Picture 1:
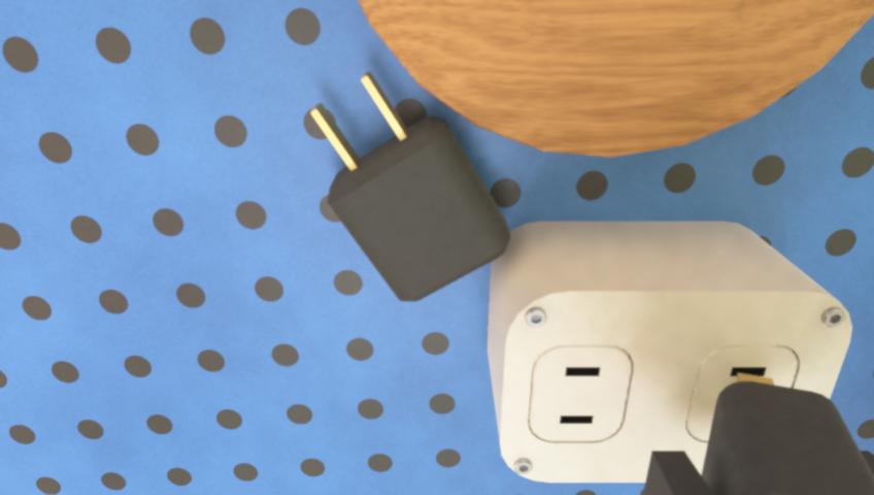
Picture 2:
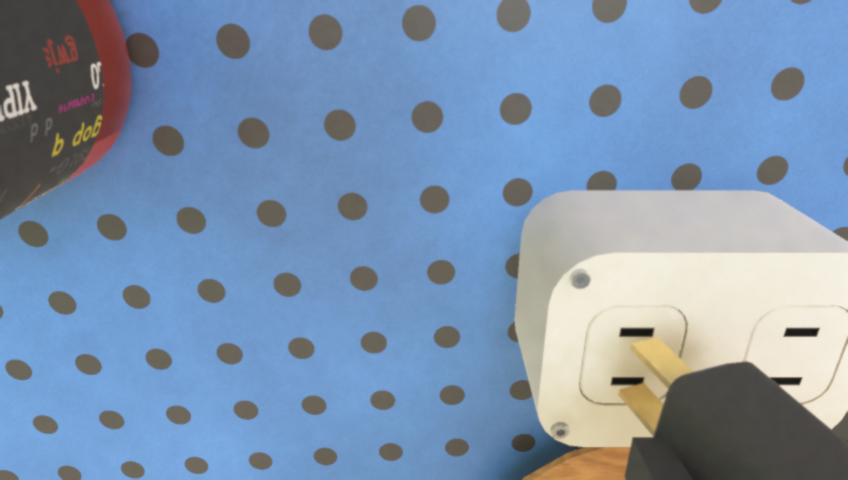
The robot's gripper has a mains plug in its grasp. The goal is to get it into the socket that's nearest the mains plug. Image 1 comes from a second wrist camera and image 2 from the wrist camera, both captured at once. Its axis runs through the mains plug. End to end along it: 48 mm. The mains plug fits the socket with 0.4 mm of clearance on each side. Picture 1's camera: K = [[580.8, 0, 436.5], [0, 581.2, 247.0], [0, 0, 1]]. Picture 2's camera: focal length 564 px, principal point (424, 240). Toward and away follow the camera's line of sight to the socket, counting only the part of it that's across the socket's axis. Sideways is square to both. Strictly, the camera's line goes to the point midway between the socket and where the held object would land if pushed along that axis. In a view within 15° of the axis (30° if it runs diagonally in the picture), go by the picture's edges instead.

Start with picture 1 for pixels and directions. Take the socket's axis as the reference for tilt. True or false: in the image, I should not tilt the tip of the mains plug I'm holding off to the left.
False
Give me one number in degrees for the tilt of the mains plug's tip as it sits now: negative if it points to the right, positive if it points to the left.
-11°
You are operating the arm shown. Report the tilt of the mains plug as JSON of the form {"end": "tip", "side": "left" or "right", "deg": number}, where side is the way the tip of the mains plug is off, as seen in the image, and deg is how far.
{"end": "tip", "side": "right", "deg": 11}
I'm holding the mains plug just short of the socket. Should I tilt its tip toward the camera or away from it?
Toward the camera.
